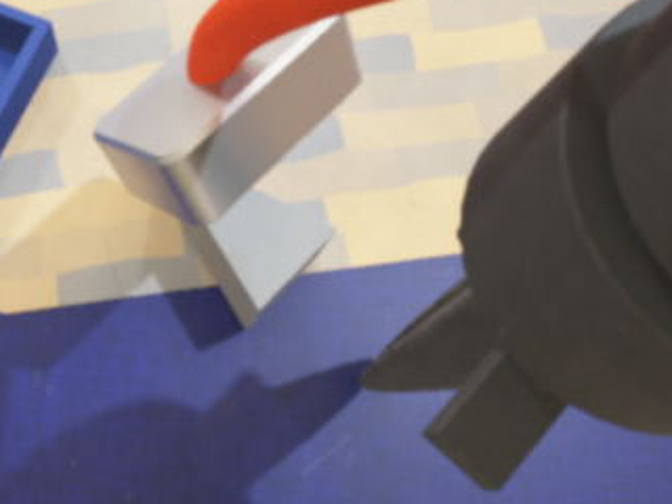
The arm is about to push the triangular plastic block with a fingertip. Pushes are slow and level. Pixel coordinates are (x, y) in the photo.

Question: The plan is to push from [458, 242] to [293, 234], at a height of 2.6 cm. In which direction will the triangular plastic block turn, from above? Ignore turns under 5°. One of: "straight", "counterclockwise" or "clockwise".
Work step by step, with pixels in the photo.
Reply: In the photo, it goes mostly left.
The center of mass is at [243, 240]. Projected to the push's height, it's at [247, 229].
The push's line passes through the center of mass.
Pushing left, through the center of mass, slides it with almost no turn.
Answer: straight
